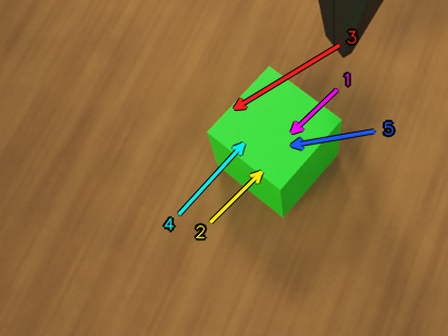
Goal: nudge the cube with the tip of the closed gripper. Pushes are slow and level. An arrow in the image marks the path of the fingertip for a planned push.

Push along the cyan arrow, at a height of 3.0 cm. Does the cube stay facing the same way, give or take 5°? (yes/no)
no
